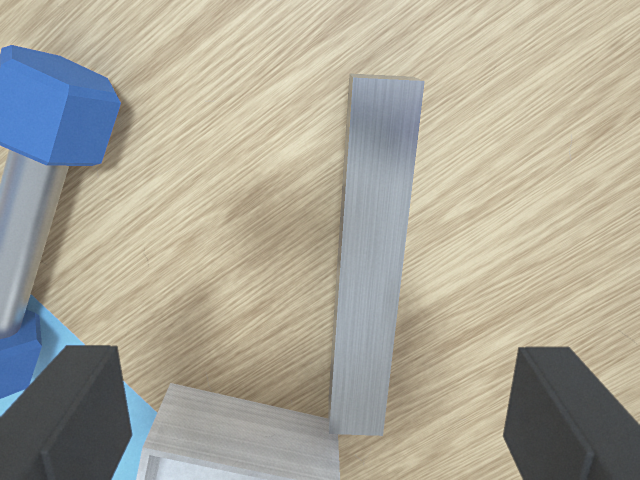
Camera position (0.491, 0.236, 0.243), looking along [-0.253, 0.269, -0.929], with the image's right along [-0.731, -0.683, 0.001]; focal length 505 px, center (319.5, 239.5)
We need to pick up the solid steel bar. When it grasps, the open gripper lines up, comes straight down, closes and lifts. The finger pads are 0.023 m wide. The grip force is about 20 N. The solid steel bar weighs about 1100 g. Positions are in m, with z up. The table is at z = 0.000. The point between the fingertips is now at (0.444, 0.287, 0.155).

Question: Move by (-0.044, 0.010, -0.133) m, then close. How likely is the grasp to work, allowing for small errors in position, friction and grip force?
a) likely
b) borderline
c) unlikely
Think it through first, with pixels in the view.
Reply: Open fingertips: (286, 276) and (455, 276)
Their height above the table: 0.022 m
Way in: clear.
The fingers overlap it by 0.004 m from their tips.
Width at the pads: 0.030 m
Once gripped, the pads press on it head-on.
Weight: about 1100 g
Center of mass: (367, 270), 0.001 m horizontally from the middle of where it's gripped
The pads can hold that.
Answer: a

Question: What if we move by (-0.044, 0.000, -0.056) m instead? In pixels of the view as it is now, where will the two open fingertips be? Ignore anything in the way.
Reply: (292, 357) and (534, 357)

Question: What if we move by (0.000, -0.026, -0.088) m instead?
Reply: (253, 191) and (480, 192)

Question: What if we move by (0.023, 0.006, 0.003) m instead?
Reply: (8, 355) and (417, 356)

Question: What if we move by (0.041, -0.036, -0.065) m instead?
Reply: (160, 96) and (439, 97)
